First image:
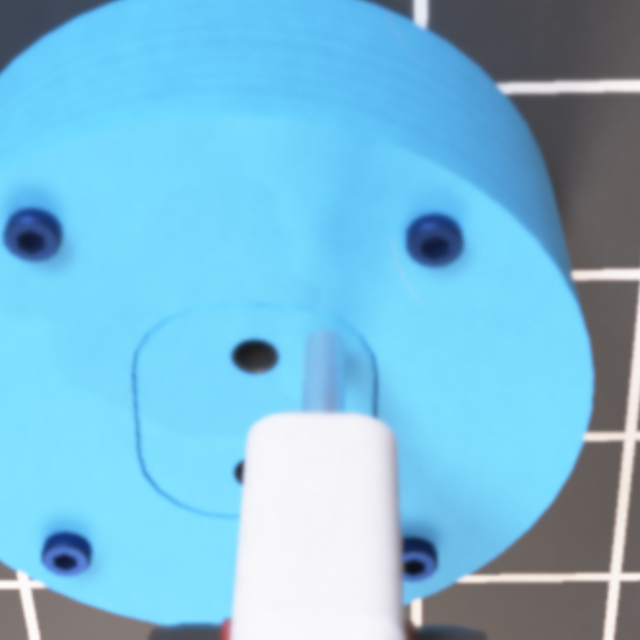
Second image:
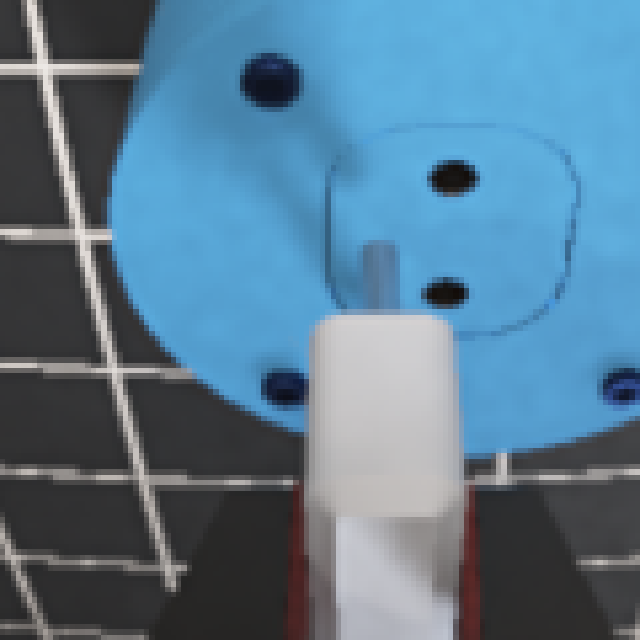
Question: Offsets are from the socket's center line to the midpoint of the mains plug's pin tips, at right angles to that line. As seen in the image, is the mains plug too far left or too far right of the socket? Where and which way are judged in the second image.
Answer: Too far left

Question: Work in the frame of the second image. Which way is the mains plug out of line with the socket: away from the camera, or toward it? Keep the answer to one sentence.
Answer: It is out of line away from the camera.
